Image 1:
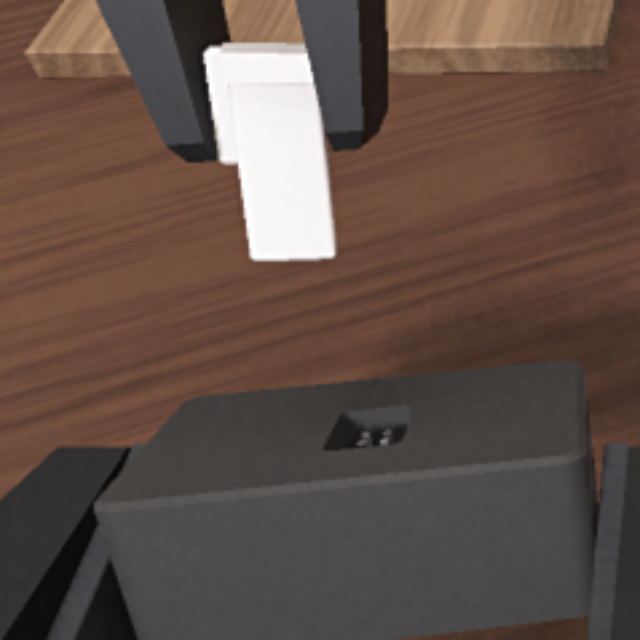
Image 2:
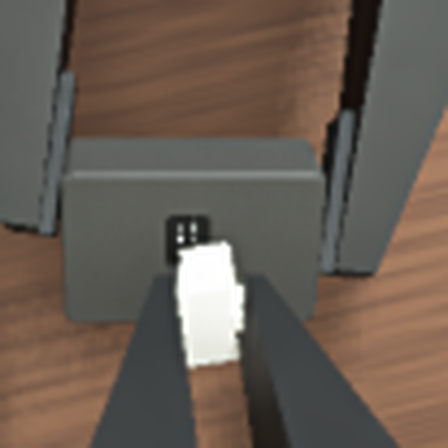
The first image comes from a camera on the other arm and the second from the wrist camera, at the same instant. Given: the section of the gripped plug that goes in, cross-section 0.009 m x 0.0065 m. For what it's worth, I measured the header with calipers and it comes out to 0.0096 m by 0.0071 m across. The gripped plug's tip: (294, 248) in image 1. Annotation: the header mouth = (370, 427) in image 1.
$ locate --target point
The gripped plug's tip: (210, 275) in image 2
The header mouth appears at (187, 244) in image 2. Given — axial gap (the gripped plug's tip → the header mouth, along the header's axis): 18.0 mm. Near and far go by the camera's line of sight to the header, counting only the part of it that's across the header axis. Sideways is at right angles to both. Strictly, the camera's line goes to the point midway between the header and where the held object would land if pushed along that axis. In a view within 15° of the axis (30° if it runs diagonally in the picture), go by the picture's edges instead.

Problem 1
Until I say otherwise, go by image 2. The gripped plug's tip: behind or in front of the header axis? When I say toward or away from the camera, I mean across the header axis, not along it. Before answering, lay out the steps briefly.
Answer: Image 2: tip at (210, 275), header at (187, 244)
Image 1: tip at (294, 248), header at (370, 427)
Let g be the gap along the axis, d the offset away from image 2's camera, and s the offset to the right in image 2
s ≈ 2.7 mm
In image 2 it looks 4.8 mm out along the axis: 0.42 g + 0.91 d - 0.02 s = 4.8
In image 1 it looks 15.8 mm out along the axis: 0.93 g + 0.36 d + 0.03 s = 15.8
Solving: g = 18.1 mm, d = -3.0 mm
=> In front

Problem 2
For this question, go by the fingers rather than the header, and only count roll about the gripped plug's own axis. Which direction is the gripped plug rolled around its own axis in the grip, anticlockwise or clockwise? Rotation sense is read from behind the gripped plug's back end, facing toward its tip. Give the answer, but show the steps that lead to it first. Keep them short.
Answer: Across its tip, its midline runs from (188, 279) to (233, 271)
Square in the fingers, that would run from (187, 274) to (233, 276)
So it's rolled about 13° anticlockwise
=> Anticlockwise

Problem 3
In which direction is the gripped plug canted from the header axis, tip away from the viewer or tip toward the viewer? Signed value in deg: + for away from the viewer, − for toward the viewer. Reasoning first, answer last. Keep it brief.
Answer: Tip at (210, 275)
10 mm back along its center line: (208, 307)
If it were straight, that would be at (215, 308)
The difference has a component of 1.3 px toward the viewer
At about 6.6 px/mm, that's 1.3 / 6.6 = 0.2 mm
Its back end leans asin(0.2 / 10) = 1° that way, so its tip points away from the viewer
=> 1

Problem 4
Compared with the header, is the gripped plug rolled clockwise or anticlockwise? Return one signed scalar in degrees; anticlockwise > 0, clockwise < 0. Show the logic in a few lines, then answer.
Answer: Across its tip, its midline runs from (188, 279) to (233, 271)
Matched to the header, that would run from (187, 274) to (233, 276)
So it's rolled about 13° anticlockwise
=> 13

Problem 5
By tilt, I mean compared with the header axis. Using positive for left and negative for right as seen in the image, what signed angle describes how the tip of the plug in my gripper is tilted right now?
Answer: -6°

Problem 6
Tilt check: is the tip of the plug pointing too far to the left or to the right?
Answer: right
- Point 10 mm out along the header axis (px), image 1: (348, 324)
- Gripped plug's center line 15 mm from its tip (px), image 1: (271, 57)
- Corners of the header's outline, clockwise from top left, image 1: (341, 412), (415, 404), (401, 443), (320, 452)
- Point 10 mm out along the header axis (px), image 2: (191, 272)
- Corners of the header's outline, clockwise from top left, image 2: (165, 215), (211, 215), (209, 271), (164, 271)
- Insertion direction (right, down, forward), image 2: [0.00, -0.48, 0.88]
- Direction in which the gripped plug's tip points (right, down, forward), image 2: [0.10, -0.48, 0.87]
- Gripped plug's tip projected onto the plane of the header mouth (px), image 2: (202, 224)
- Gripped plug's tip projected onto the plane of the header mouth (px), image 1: (338, 443)
